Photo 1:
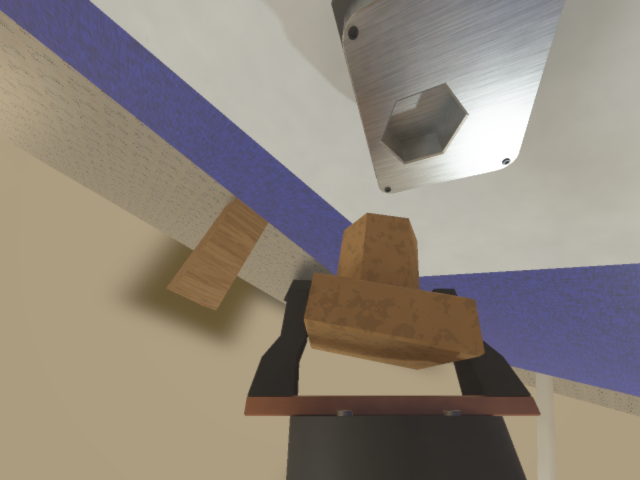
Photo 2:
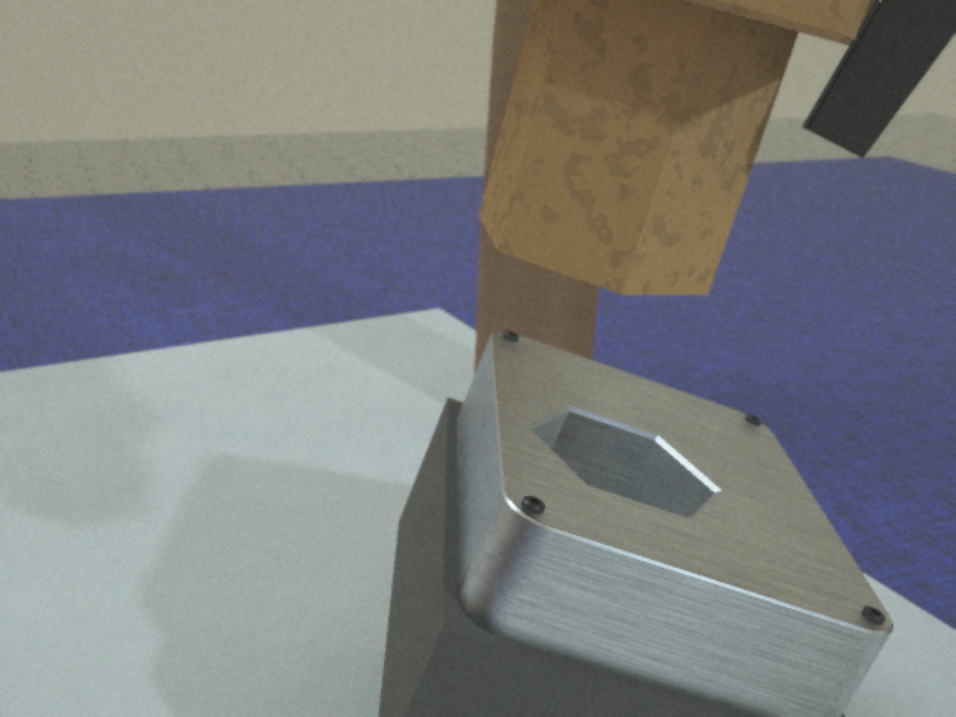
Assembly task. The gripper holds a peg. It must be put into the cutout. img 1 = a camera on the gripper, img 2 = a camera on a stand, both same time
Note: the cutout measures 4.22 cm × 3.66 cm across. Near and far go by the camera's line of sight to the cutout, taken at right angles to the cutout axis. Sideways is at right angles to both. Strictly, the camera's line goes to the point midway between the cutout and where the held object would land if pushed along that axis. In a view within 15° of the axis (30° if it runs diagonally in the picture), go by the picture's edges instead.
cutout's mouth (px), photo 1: [421, 129]
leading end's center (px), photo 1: [380, 235]
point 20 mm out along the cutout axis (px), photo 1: [428, 151]
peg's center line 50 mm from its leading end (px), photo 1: [374, 324]
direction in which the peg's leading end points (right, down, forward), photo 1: [0.18, -0.83, 0.52]
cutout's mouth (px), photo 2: [625, 458]
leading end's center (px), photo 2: [589, 253]
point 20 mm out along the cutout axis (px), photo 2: [664, 375]
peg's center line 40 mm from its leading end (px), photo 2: [662, 12]
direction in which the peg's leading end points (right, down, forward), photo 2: [-0.25, 0.91, 0.34]
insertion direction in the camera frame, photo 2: [-0.35, 0.88, 0.33]
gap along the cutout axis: 44.6 mm
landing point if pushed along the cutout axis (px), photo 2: [495, 476]
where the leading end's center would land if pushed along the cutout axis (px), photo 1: [376, 183]
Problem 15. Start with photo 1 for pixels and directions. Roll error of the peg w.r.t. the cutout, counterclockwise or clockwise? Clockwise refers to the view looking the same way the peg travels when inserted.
clockwise
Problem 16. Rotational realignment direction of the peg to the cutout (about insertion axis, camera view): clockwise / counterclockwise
counterclockwise
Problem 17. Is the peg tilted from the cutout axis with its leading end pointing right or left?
right
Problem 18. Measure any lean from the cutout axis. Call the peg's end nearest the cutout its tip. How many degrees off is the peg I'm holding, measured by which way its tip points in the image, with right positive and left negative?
6°
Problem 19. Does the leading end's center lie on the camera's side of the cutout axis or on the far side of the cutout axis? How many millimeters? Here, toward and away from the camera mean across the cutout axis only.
far side, 28.5 mm
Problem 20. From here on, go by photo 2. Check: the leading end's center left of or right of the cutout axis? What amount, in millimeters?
left, 21.4 mm
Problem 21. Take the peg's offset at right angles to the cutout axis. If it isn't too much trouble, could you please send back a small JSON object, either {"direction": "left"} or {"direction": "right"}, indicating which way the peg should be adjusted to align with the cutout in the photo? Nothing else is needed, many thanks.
{"direction": "right"}
